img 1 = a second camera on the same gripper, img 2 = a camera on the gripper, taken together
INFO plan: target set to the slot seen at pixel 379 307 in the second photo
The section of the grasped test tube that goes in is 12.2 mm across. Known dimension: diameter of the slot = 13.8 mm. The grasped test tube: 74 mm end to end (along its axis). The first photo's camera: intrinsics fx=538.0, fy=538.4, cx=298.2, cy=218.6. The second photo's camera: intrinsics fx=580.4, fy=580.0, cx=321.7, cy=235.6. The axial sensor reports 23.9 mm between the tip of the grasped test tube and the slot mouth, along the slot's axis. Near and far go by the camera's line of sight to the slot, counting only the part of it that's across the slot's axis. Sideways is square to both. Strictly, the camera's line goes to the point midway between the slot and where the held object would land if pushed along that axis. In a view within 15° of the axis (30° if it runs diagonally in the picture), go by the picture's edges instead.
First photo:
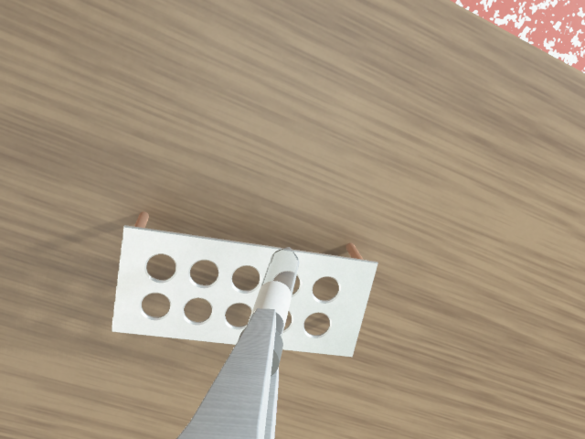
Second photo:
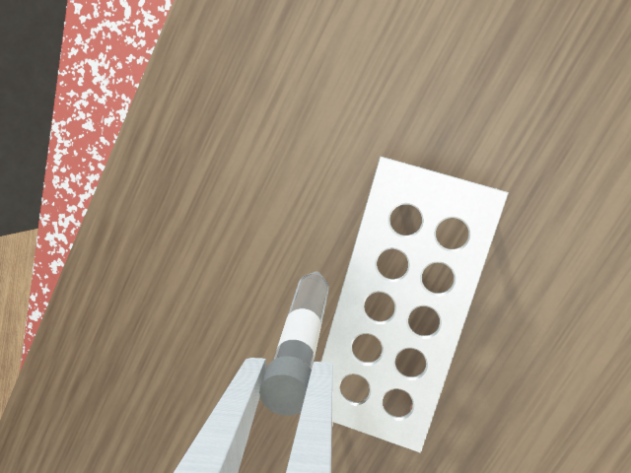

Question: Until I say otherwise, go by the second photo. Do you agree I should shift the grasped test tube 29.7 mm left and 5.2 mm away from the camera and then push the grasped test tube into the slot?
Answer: No. That move goes the wrong way. Tilt the grasped test tube's back end 11 deg left and 11 deg towards the camera, pivoting on its tip. Shift the grasped test tube 29.7 mm right and 5.2 mm away from the camera. Then slide it straight in.
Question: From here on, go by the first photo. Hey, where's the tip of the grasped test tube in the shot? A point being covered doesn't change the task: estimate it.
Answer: [288, 249]
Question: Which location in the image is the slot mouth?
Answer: [246, 279]
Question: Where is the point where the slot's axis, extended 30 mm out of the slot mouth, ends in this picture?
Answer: [249, 309]
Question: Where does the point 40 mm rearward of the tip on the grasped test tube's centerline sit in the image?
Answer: [273, 300]
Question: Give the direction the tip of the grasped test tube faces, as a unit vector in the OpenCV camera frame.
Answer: [0.12, -0.41, 0.91]
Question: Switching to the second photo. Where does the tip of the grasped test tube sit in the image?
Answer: [316, 274]
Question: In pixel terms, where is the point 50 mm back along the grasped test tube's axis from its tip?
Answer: [297, 346]
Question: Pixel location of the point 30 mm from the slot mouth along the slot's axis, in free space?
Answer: [371, 328]
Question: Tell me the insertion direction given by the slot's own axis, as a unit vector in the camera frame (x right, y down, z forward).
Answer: [0.20, -0.15, 0.97]
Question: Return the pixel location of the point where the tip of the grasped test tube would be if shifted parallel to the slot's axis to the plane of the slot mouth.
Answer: [327, 262]
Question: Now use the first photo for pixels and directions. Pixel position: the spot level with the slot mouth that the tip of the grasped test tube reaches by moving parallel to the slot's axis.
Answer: [282, 230]
